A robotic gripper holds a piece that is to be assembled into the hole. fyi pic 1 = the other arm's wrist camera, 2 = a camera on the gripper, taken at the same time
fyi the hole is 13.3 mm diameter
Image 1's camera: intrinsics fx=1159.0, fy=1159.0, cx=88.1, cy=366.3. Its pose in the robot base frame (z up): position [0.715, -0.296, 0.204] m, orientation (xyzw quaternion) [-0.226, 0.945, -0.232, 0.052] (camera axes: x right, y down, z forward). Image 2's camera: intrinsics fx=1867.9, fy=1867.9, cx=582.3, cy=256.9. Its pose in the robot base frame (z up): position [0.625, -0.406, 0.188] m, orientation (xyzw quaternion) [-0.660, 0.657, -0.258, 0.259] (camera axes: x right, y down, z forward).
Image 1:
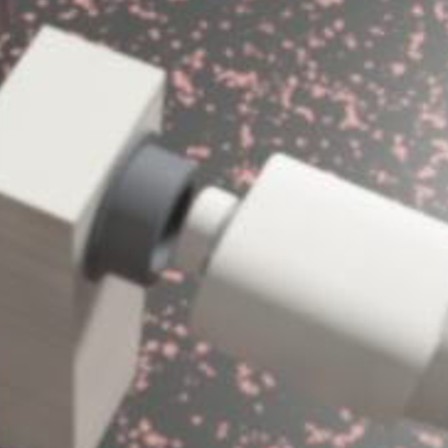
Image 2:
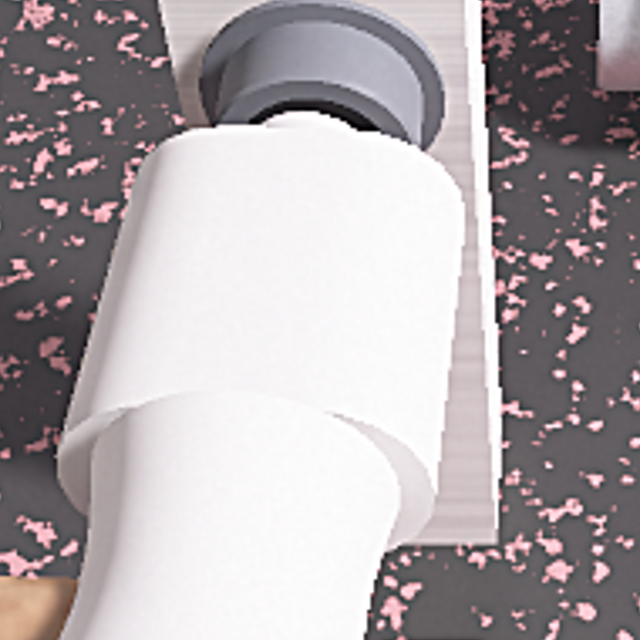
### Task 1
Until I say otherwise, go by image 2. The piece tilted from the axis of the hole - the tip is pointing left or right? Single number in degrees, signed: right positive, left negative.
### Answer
+2

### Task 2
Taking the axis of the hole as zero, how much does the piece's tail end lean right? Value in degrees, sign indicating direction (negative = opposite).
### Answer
-2

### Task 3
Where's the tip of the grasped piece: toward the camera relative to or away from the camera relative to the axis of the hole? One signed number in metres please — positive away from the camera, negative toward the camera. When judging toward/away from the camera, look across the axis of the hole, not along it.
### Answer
-0.0019

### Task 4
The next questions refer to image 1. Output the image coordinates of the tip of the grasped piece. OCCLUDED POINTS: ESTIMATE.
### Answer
[192, 227]

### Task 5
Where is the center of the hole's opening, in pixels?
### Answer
[173, 228]

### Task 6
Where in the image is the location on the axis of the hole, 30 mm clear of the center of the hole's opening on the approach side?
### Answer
[382, 314]

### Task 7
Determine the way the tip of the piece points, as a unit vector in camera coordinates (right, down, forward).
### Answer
[-0.88, -0.43, 0.22]

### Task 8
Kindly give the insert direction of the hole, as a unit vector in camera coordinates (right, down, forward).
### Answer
[-0.89, -0.40, 0.20]

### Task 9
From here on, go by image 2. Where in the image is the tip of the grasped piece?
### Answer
[309, 159]

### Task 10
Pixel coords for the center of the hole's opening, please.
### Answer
[314, 154]

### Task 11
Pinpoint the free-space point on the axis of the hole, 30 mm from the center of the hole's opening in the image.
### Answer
[277, 424]

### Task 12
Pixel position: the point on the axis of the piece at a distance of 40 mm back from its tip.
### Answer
[234, 546]

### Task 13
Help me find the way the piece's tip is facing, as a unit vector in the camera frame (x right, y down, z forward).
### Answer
[0.04, -0.73, 0.68]

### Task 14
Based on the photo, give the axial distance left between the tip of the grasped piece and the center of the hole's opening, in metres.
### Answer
0.0026 m

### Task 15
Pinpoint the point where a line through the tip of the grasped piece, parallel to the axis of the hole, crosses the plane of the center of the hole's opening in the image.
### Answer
[312, 138]

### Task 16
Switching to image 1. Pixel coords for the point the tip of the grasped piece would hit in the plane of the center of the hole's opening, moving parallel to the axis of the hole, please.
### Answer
[174, 219]

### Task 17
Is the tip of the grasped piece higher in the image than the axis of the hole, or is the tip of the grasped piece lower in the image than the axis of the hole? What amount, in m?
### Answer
higher, 0.0011 m

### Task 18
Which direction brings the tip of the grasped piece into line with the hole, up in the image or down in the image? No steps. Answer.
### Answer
down

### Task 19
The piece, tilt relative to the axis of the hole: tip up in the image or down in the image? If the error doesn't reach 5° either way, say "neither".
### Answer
neither

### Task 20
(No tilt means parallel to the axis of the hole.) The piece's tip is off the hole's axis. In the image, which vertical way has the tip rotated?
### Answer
Up
